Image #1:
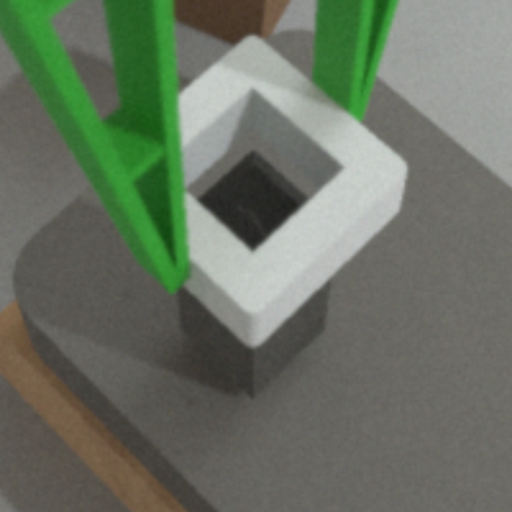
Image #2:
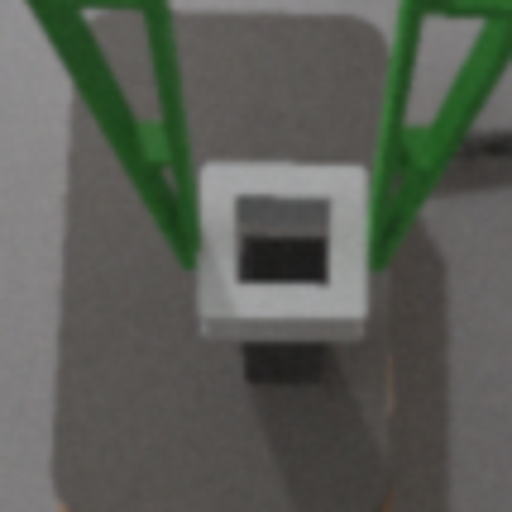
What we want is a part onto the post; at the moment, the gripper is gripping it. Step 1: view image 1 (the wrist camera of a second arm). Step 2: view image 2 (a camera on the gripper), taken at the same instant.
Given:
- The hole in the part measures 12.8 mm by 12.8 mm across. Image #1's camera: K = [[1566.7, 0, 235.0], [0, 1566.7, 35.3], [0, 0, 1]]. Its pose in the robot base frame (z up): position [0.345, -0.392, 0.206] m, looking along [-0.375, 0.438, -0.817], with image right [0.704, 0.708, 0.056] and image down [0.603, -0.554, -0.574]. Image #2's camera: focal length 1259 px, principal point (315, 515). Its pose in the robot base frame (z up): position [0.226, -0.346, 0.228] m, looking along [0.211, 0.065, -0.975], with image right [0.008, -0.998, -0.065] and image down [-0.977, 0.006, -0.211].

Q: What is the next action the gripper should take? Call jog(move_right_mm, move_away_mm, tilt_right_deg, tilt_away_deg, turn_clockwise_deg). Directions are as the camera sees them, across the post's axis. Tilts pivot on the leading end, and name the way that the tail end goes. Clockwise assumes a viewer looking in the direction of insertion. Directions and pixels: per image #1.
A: jog(0.2, -0.1, 0, 0, 0)
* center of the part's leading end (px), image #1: (252, 207)
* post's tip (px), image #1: (253, 215)
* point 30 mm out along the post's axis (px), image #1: (254, 68)
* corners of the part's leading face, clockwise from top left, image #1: (101, 207), (252, 76), (403, 207), (252, 352)
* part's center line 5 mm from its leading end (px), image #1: (252, 185)
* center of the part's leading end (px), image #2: (283, 267)
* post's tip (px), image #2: (283, 270)
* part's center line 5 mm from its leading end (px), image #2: (283, 252)
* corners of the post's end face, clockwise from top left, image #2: (254, 242), (313, 243), (312, 298), (253, 297)
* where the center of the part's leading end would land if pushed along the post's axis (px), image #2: (283, 272)
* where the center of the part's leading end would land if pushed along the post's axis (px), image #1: (252, 213)
